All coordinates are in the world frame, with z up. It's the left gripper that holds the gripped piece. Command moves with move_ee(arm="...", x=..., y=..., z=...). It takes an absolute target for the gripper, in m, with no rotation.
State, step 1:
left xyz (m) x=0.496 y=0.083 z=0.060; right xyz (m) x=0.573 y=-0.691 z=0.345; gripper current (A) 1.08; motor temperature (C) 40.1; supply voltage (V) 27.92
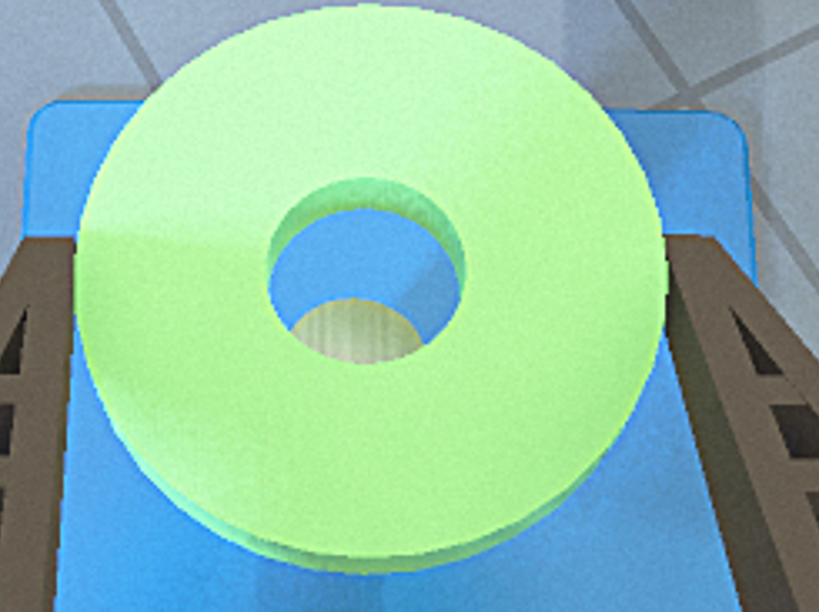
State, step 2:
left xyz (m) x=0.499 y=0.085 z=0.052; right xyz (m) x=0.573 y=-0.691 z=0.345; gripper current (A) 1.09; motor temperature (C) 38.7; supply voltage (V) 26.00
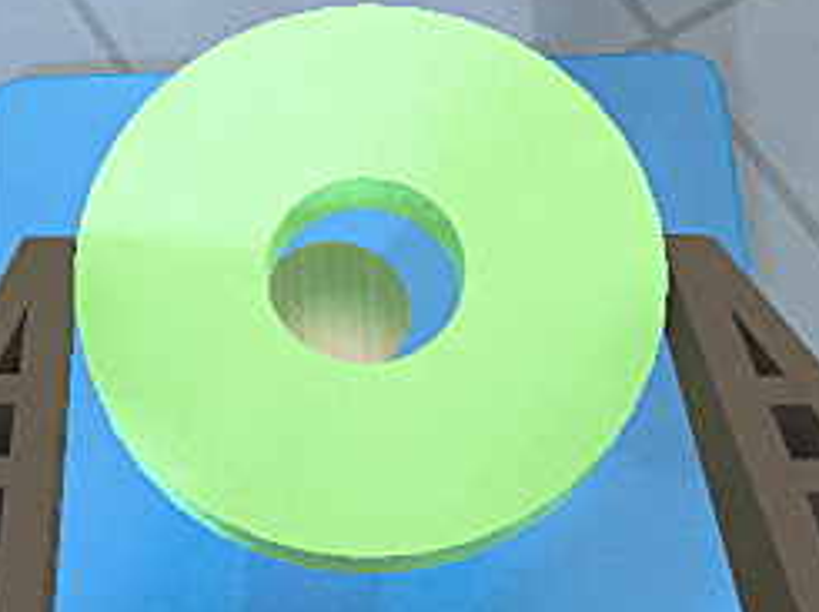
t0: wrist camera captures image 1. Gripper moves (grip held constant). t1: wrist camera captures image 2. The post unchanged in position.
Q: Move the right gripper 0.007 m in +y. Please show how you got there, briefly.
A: Now at x=0.573 y=-0.691 z=0.345
Move by x=0.000 y=0.007 z=0.000
x: 0.573 + 0.000 = 0.573
y: -0.691 + 0.007 = -0.684
z: 0.345 + 0.000 = 0.345
Answer: move_ee(arm="right", x=0.573, y=-0.684, z=0.345)

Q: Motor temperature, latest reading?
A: 38.7 C

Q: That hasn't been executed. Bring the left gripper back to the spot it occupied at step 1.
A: move_ee(arm="left", x=0.496, y=0.083, z=0.060)
